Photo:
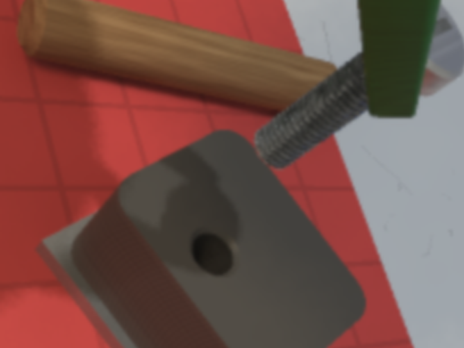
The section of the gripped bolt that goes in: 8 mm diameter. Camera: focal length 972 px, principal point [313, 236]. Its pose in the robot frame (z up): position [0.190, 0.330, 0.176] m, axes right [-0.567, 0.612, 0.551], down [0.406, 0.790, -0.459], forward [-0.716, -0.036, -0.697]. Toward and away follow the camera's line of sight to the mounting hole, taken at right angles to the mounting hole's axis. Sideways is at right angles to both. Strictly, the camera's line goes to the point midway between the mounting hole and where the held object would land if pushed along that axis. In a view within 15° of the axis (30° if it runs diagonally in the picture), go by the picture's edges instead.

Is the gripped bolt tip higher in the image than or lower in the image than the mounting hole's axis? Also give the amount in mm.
6.3 mm higher
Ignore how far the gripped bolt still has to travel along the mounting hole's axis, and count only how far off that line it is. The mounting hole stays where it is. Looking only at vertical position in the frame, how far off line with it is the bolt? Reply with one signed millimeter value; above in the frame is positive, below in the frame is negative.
+6.3 mm
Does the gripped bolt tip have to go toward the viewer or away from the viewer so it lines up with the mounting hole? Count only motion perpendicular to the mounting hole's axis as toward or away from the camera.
away
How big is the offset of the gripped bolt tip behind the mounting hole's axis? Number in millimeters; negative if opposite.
-7.2
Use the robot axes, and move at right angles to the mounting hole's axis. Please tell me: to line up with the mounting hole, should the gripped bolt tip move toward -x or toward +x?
-x
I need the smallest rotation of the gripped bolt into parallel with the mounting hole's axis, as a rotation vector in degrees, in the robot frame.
[6, 4, 0]
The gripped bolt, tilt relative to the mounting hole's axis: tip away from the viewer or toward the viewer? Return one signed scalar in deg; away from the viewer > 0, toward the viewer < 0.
-3
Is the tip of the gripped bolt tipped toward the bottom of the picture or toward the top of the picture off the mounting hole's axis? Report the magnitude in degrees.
7° up
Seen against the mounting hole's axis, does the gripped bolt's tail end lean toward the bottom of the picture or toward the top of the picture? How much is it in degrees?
7° down
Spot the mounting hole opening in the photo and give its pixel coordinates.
[215, 251]
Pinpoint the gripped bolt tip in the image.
[271, 149]
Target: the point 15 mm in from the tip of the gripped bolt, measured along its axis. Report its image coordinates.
[330, 105]
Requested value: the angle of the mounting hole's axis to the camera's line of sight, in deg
41
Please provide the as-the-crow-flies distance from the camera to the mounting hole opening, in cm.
19.5 cm
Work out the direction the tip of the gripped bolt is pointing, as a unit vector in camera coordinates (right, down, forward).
[-0.65, 0.40, 0.64]
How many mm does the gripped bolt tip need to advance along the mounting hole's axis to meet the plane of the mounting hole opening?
36.6 mm
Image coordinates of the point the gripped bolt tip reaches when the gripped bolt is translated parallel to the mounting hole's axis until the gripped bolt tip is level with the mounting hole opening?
[172, 248]
